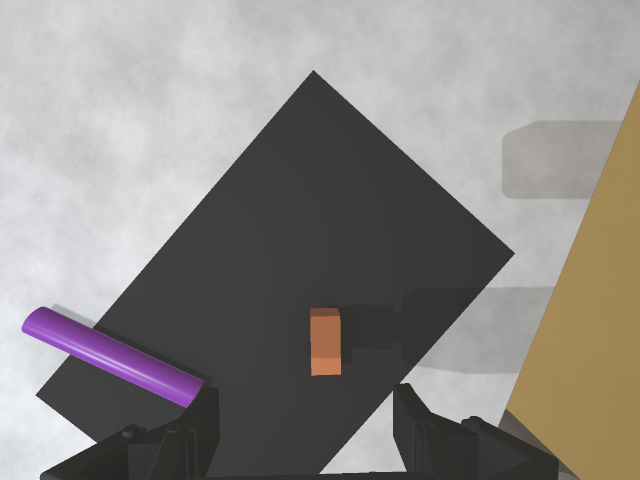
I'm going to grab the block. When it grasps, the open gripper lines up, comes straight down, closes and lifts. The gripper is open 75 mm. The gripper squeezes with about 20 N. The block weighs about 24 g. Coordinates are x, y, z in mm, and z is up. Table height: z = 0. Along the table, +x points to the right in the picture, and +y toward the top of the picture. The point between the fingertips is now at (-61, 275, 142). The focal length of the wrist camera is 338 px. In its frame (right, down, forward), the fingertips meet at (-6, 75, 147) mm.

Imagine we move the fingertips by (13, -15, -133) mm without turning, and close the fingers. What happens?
It's held firmly, and lifts cleanly.

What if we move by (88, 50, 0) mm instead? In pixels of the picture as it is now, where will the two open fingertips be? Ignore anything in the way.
(423, 297) and (593, 295)

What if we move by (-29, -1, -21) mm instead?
(171, 392) and (325, 389)

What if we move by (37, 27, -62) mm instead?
(305, 312) and (427, 311)

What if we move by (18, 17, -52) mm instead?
(274, 333) and (401, 331)

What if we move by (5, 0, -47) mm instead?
(249, 366) and (380, 364)

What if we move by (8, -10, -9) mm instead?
(243, 424) and (405, 420)

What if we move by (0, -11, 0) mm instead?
(220, 438) and (392, 434)

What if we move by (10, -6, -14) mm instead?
(248, 408) and (406, 405)
